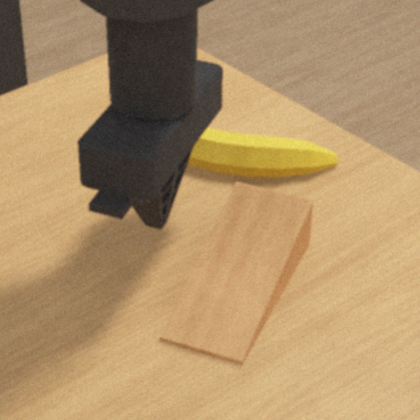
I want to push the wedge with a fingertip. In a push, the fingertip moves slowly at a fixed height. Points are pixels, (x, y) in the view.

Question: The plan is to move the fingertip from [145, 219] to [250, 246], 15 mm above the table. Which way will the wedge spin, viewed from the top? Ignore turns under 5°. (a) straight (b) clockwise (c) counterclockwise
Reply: b
